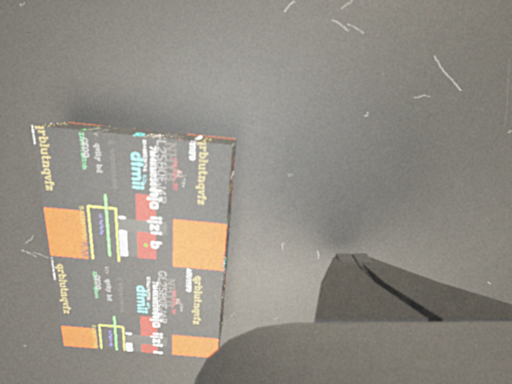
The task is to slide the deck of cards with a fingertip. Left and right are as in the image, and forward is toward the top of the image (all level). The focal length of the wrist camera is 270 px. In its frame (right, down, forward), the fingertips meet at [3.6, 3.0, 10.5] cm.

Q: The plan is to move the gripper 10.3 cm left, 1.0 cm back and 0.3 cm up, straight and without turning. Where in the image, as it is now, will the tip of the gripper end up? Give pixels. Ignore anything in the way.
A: [86, 296]

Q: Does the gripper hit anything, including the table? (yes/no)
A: yes
